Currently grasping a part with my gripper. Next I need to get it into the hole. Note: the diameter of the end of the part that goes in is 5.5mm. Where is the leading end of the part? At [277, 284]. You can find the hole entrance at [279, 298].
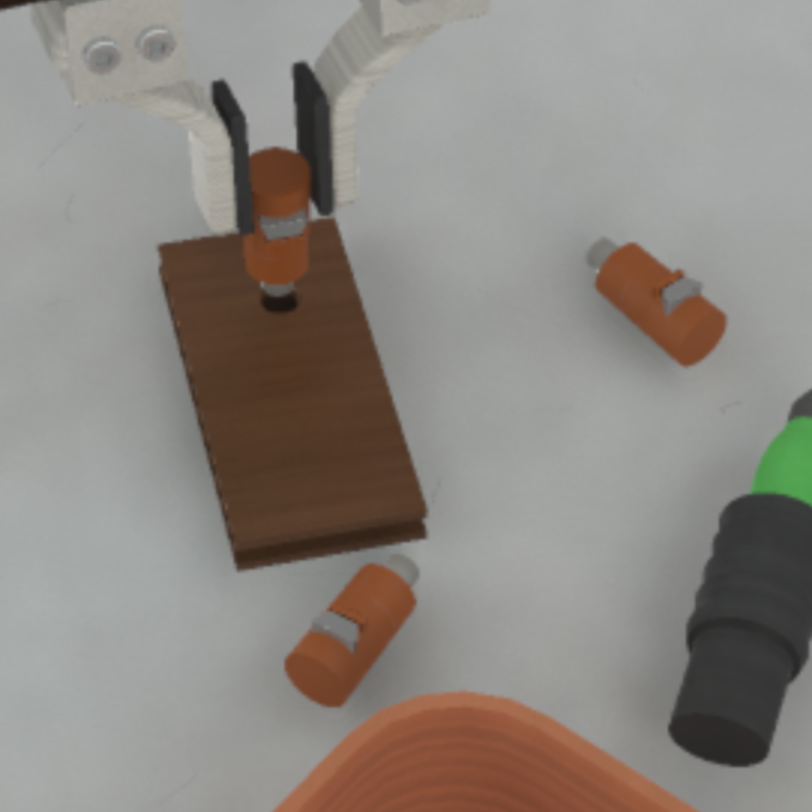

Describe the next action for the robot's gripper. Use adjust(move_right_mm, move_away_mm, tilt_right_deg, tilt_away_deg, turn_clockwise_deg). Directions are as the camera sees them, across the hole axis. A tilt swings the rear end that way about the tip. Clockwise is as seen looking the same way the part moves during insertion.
adjust(0.3, 0.1, 0, 0, 0)
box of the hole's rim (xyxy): [260, 284, 298, 312]
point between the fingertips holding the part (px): [277, 206]
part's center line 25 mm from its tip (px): [275, 173]
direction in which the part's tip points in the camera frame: [0.00, 0.64, 0.76]
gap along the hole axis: 3 mm
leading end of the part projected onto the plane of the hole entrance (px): [277, 298]
